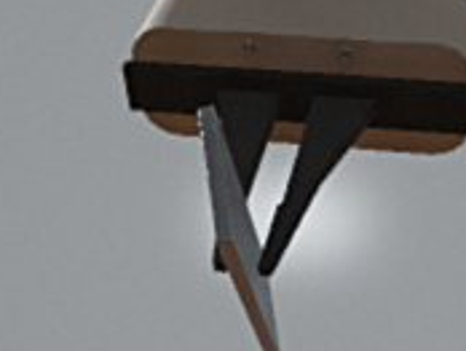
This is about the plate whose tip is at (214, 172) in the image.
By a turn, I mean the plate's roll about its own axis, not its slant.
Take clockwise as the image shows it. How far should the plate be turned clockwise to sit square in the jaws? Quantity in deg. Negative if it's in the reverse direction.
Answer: 18
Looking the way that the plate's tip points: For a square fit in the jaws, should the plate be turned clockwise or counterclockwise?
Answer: Counterclockwise
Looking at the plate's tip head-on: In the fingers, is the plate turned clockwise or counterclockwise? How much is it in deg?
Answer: 18 deg counterclockwise
